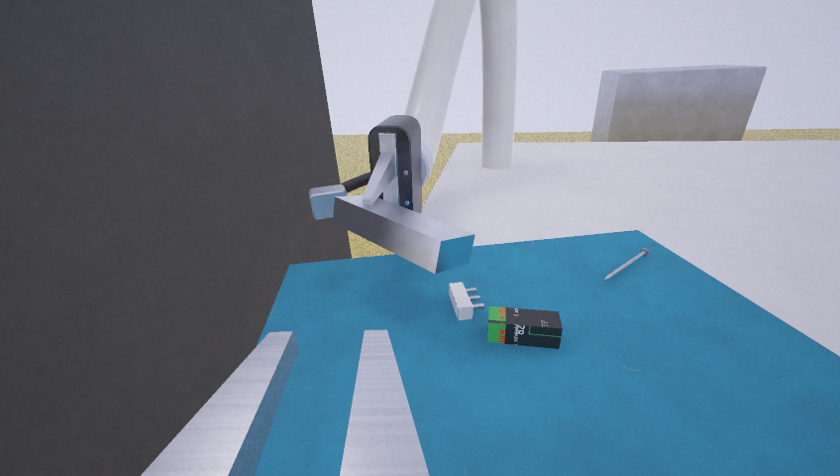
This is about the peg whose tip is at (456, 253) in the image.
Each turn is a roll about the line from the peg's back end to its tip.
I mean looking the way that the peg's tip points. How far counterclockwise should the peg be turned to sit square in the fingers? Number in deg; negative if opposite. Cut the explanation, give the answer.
-14

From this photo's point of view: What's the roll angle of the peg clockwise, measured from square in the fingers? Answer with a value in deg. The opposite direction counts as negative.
14
